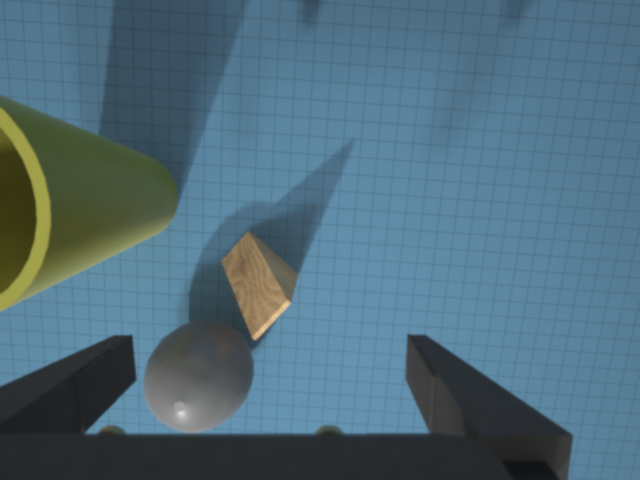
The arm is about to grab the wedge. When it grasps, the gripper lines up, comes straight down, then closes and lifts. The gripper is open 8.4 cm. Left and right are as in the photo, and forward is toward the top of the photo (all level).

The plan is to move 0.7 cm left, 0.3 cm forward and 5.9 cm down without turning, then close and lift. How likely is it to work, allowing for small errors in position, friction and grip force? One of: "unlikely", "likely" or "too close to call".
too close to call

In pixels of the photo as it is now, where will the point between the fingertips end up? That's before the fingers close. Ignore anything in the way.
(274, 289)

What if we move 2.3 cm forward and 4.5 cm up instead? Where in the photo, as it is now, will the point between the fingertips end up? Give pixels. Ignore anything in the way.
(223, 365)

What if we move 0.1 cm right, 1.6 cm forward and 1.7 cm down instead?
(279, 291)

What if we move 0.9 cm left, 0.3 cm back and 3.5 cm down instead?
(261, 321)

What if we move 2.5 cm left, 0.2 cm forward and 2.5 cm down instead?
(215, 318)
